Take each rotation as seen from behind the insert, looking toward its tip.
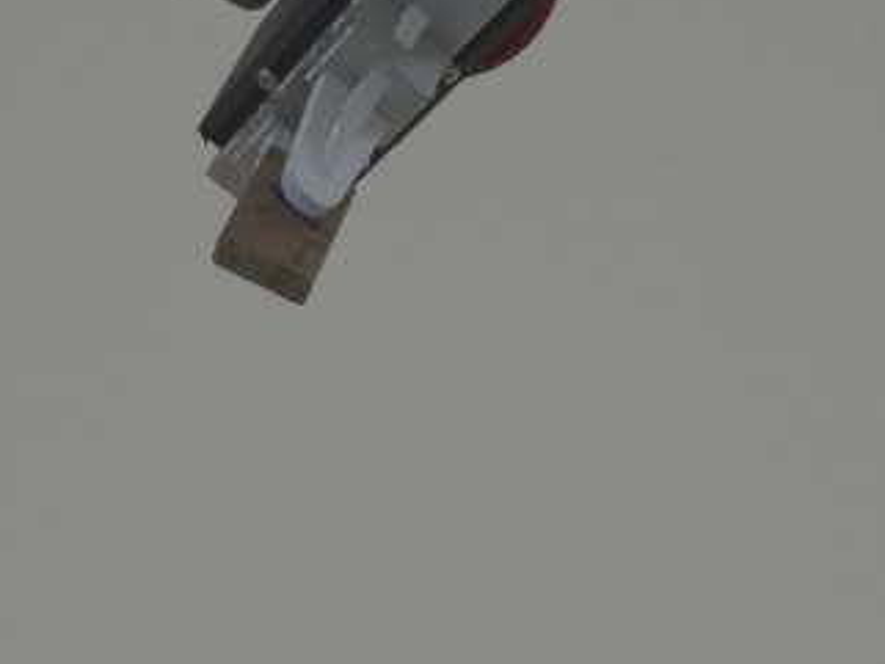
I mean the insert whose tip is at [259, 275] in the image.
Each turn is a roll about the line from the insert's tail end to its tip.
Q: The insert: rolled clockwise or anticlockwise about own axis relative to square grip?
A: clockwise
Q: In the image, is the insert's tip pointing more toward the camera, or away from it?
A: toward
